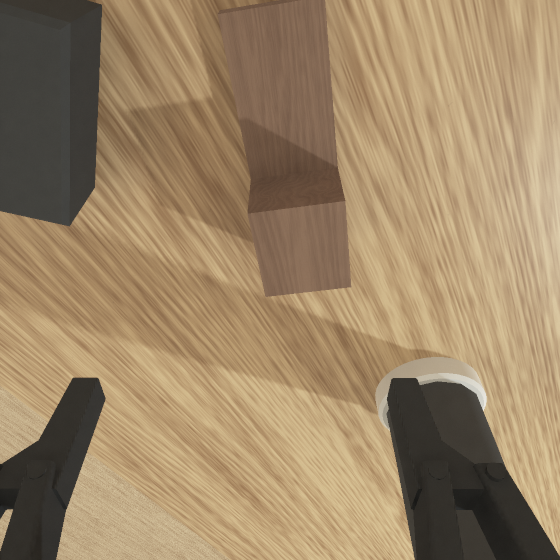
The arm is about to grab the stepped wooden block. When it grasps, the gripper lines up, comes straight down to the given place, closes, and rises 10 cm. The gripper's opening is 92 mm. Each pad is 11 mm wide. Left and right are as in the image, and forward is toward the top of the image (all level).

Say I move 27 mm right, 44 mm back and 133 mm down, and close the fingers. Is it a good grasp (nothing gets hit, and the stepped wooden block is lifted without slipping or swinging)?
Yes.

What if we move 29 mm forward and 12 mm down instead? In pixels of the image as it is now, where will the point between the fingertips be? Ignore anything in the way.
(243, 296)

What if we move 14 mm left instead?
(202, 389)

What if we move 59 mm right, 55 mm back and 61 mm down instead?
(376, 360)

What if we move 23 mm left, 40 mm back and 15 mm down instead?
(194, 423)

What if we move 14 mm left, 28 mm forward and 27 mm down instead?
(203, 270)

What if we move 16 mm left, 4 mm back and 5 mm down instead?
(199, 384)

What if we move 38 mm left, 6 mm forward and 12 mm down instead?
(132, 349)
